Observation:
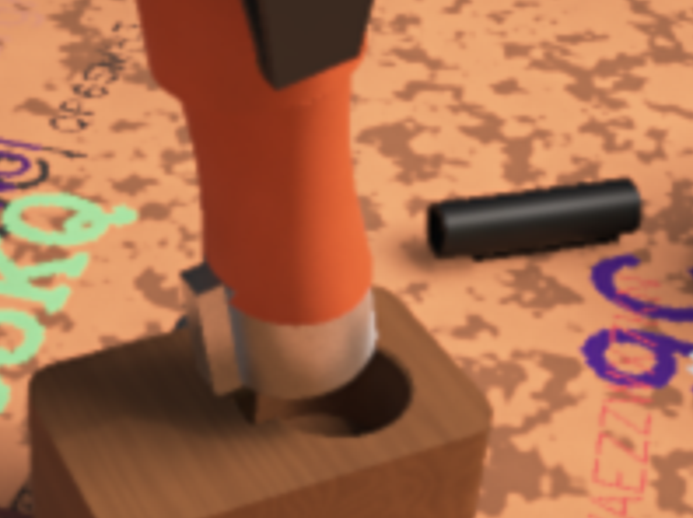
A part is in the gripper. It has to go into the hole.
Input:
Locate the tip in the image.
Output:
[298, 344]
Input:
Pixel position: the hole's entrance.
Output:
[333, 382]
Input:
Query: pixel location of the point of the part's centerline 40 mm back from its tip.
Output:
[268, 130]
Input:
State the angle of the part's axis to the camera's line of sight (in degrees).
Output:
45°
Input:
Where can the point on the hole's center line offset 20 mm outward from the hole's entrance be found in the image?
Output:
[343, 278]
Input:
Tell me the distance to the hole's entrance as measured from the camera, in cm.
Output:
25.3 cm
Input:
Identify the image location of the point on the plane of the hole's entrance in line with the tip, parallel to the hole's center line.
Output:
[293, 396]
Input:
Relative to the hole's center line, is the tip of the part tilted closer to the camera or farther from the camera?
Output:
Farther
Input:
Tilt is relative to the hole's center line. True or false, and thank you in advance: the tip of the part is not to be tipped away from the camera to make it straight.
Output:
True
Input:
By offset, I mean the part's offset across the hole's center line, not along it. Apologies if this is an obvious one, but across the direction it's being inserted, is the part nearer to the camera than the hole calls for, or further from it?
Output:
nearer
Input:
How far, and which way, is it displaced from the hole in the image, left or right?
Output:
5.8 mm left
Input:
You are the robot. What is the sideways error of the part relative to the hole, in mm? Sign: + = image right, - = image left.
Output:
-5.8 mm
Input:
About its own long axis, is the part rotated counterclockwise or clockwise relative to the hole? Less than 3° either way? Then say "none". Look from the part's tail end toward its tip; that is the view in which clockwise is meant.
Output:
none
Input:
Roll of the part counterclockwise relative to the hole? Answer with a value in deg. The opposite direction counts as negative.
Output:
2
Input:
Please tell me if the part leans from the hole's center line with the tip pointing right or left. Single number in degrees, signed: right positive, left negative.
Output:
9
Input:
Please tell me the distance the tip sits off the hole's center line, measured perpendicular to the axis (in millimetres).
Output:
7.0 mm
